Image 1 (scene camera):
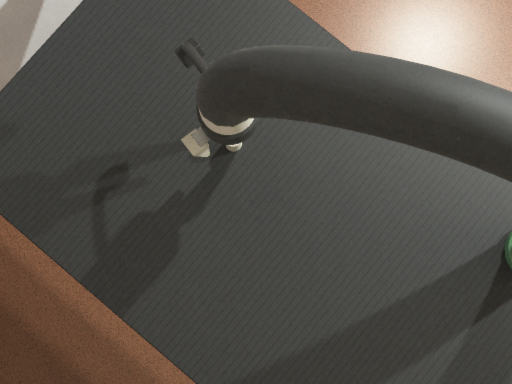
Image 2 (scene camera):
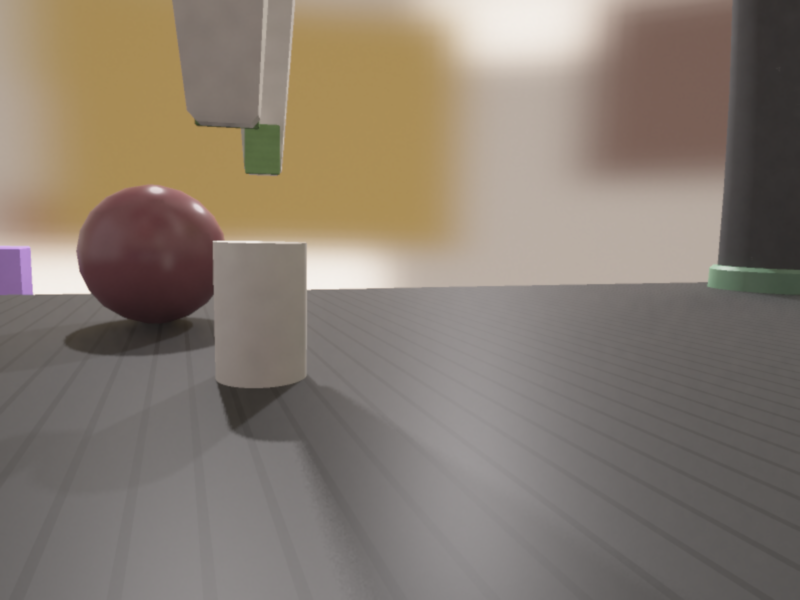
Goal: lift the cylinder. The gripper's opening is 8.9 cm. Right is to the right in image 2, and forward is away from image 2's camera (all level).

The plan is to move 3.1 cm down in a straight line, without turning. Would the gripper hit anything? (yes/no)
no
